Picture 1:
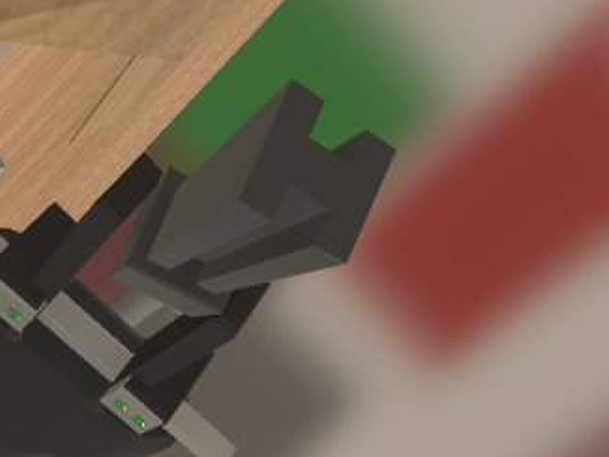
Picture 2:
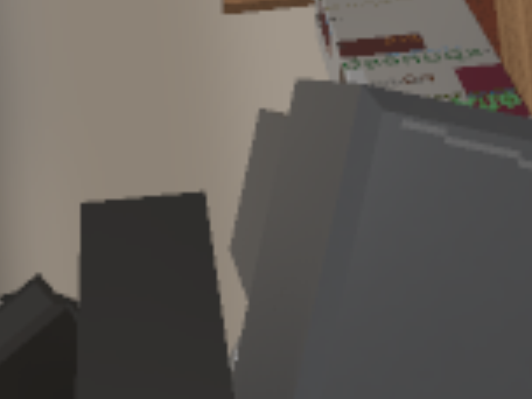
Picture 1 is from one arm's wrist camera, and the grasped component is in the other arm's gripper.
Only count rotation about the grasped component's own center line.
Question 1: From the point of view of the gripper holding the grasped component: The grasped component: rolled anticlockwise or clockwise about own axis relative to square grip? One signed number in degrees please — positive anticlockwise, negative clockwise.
-18
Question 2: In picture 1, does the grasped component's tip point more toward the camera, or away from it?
Toward
